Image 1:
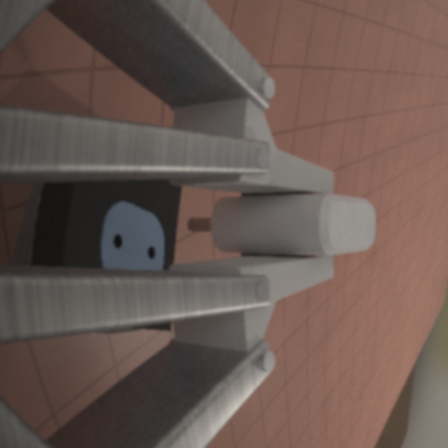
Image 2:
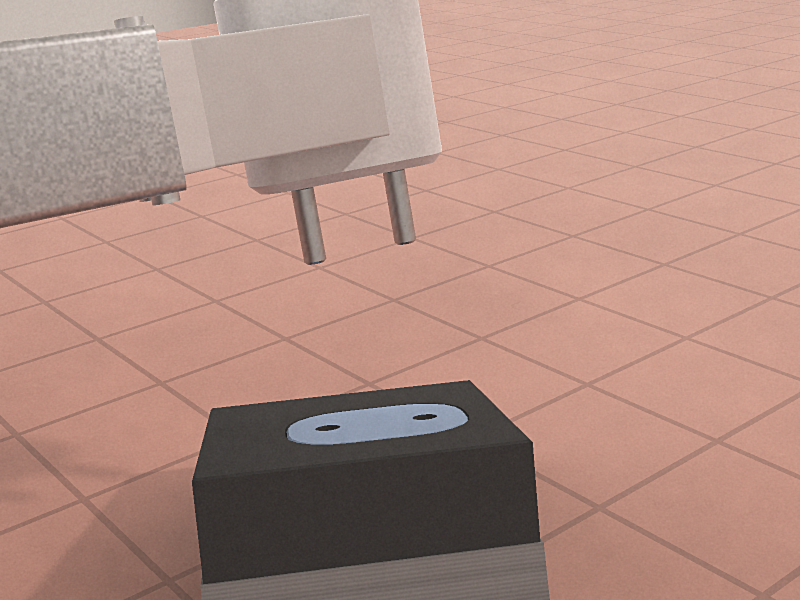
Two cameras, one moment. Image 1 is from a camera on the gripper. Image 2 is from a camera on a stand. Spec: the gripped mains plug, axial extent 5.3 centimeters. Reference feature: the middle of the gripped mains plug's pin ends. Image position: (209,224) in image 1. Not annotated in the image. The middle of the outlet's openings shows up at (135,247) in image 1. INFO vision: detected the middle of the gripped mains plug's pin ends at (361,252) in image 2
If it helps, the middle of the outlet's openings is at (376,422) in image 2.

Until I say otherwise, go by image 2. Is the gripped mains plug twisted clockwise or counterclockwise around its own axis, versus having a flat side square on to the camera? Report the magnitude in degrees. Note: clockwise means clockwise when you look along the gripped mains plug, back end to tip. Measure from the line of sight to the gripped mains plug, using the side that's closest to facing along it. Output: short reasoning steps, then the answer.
Across its tip, its midline runs from (305,265) to (415,241)
Square to the camera, that would run from (303,263) to (419,242)
So it's rolled about 17° counterclockwise
So: Counterclockwise, 17°

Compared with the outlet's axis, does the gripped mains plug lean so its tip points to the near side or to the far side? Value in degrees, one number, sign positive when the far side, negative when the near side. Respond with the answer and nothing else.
4

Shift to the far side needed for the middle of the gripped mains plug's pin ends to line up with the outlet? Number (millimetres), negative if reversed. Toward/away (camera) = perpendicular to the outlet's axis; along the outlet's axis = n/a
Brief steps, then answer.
Image 2: tip at (361,252), outlet at (376,422)
Image 1: tip at (209,224), outlet at (135,247)
Let g be the gap along the axis, d the offset away from image 2's camera, and s the offset to the right in image 2
s ≈ 0.1 mm
In image 2 it looks 33.3 mm out along the axis: 0.98 g + 0.22 d = 33.3
In image 1 it looks -6.3 mm across the axis (down is positive): -0.96 d + 0.29 s = -6.3
Solving: g = 32.5 mm, d = 6.6 mm
So: -6.6

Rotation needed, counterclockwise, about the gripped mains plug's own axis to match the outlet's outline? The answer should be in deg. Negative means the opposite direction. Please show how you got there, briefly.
Across its tip, its midline runs from (305,265) to (415,241)
Matched to the outlet, that would run from (303,263) to (418,242)
So it's rolled about 14° counterclockwise
So: -14

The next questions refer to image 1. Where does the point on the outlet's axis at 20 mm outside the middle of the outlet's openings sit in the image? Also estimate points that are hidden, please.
(176,245)

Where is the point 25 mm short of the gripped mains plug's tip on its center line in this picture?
(271,224)

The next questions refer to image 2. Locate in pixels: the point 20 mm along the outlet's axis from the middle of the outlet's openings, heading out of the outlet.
(367,320)

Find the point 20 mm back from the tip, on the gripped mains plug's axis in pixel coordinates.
(343,152)

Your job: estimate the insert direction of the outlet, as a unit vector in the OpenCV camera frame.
[0.09, 0.99, 0.11]

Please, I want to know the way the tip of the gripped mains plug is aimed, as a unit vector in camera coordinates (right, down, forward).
[0.16, 0.97, 0.18]

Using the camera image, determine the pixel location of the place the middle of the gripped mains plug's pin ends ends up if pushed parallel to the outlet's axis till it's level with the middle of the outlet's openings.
(376,415)

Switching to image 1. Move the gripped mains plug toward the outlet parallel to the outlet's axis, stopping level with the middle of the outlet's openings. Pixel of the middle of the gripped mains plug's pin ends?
(138,228)
